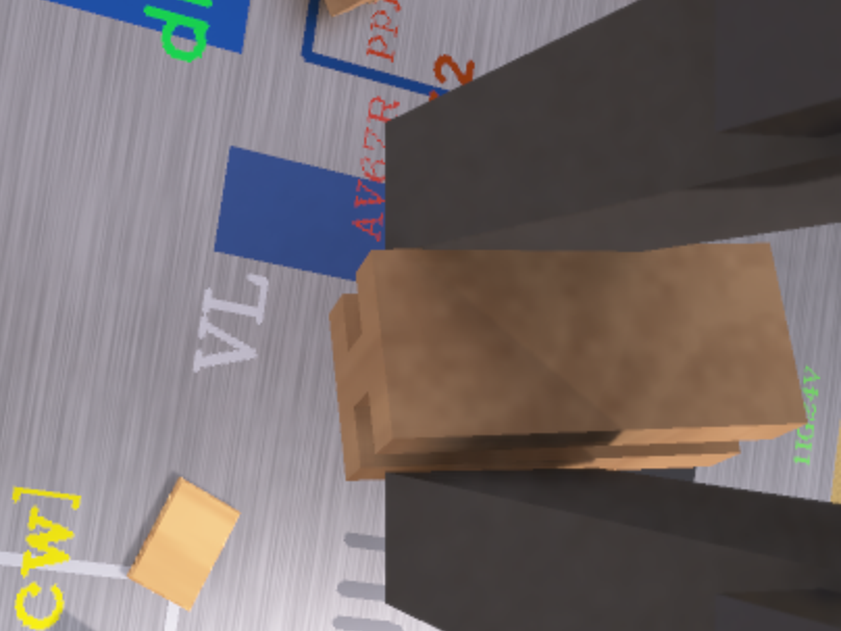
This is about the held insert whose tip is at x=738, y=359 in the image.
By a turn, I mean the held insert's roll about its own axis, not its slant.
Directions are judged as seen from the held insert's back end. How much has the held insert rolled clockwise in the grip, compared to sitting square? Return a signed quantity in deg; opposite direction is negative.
-17
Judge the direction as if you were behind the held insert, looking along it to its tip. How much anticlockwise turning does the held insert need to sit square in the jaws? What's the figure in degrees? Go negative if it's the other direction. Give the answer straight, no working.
-17
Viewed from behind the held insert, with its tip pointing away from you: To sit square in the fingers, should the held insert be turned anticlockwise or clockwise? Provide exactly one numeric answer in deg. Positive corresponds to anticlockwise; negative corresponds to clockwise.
-17
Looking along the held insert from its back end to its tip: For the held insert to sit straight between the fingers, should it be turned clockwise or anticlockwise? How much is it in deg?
17° clockwise
